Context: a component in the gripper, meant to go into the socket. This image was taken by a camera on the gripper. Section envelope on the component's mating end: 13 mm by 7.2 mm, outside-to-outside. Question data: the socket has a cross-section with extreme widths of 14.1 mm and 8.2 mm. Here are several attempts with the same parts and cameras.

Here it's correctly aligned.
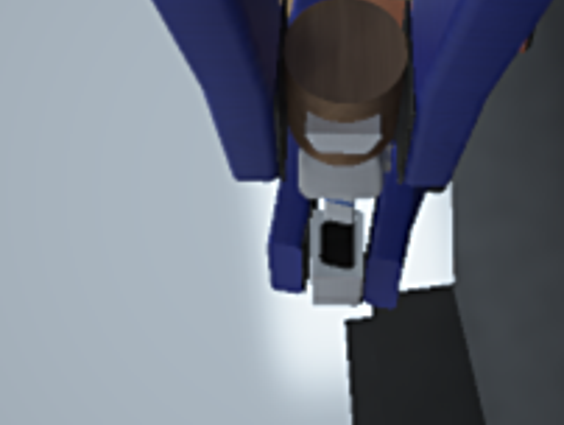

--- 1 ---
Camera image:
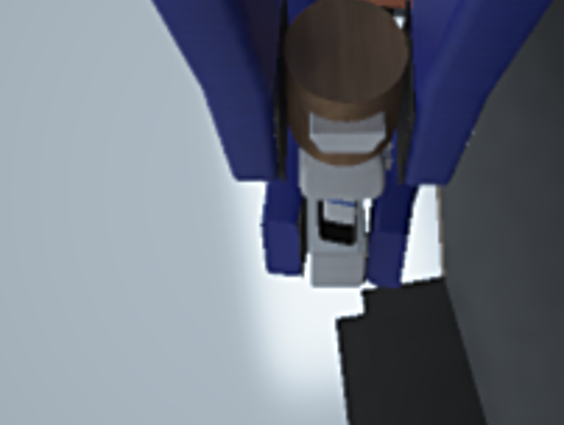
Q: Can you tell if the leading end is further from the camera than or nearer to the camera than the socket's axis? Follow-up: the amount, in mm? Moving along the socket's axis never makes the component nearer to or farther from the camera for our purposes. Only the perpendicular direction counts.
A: further, 0.1 mm
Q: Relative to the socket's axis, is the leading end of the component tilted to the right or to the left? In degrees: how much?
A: 0.0 degrees
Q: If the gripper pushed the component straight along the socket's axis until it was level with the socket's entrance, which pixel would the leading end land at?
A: [338, 216]
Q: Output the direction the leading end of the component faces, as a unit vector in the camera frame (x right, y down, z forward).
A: [-0.03, 0.48, 0.88]

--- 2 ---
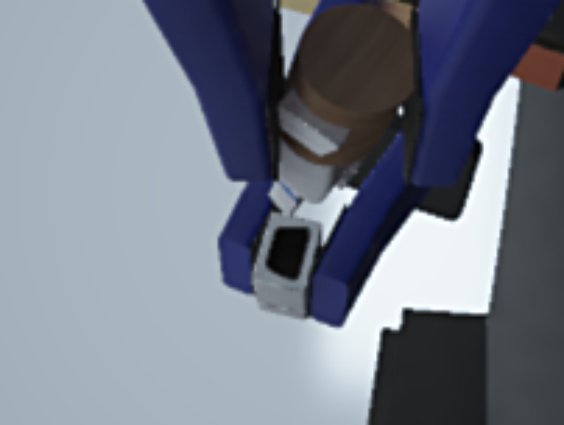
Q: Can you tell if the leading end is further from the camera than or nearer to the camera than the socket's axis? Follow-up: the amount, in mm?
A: further, 6.7 mm
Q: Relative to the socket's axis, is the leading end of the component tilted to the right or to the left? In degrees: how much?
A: left, 13.7 degrees
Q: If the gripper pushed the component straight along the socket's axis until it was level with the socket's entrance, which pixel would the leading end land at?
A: [295, 225]
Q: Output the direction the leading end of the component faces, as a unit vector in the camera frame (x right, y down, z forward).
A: [-0.27, 0.41, 0.87]

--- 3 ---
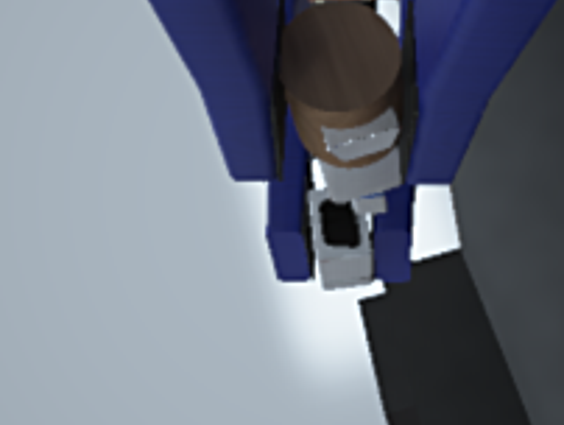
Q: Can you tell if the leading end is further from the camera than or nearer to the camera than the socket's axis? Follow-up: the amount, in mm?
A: further, 1.4 mm
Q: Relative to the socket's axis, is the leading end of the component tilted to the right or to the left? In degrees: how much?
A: right, 4.1 degrees
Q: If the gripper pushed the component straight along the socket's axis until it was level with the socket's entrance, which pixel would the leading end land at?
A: [365, 213]
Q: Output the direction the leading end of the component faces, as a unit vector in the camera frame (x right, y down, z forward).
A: [0.11, 0.42, 0.90]

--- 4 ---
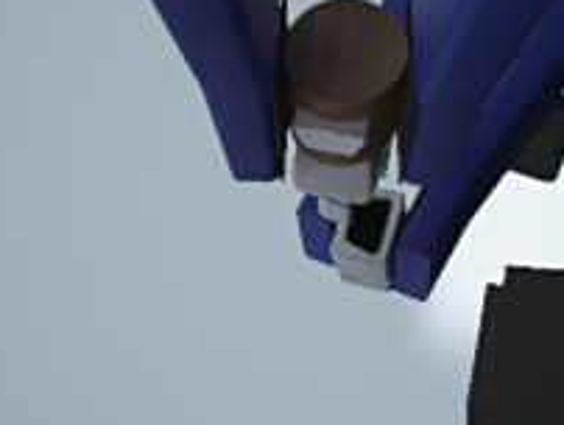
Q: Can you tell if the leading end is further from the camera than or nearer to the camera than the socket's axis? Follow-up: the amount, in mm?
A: further, 3.2 mm
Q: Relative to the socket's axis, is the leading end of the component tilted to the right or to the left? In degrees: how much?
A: left, 8.4 degrees
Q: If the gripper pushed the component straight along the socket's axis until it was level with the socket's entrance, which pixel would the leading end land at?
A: [344, 216]
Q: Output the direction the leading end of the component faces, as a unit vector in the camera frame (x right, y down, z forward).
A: [-0.02, 0.47, 0.88]

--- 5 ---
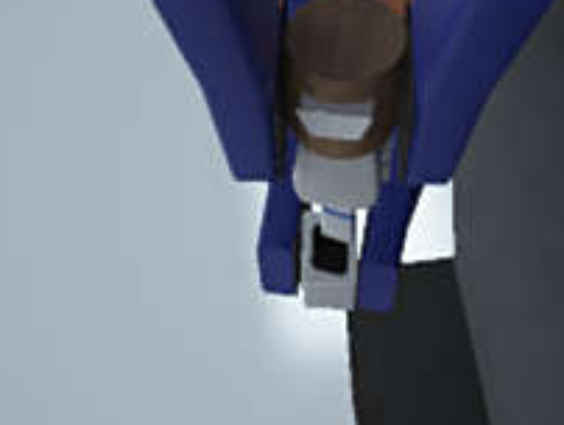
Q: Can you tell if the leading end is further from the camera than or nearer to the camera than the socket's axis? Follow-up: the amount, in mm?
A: further, 0.1 mm
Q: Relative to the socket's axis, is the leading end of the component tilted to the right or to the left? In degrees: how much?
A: right, 0.4 degrees
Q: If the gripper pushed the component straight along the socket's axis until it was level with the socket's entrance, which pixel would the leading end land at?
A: [338, 246]
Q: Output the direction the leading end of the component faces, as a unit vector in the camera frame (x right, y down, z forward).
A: [-0.02, 0.60, 0.80]

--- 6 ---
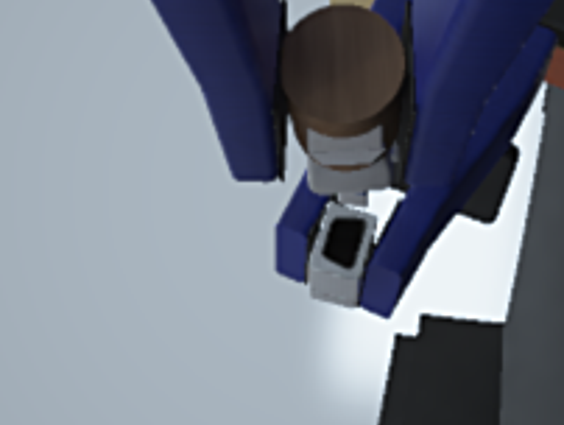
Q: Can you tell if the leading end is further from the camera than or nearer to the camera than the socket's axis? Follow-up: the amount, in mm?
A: further, 4.0 mm
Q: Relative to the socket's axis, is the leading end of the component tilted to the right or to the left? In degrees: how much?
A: right, 3.6 degrees
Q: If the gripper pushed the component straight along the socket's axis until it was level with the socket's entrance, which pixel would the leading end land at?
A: [349, 226]
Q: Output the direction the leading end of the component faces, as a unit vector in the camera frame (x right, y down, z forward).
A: [0.05, 0.36, 0.93]

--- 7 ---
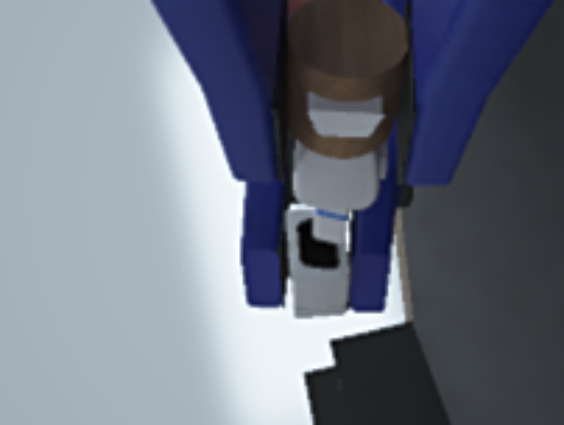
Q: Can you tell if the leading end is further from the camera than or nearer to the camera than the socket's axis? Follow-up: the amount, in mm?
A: further, 1.1 mm
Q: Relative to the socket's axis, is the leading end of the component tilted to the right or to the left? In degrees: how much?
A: left, 1.3 degrees
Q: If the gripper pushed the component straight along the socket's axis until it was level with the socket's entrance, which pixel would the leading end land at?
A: [328, 238]
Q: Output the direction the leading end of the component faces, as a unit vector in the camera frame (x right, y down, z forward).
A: [-0.07, 0.62, 0.78]
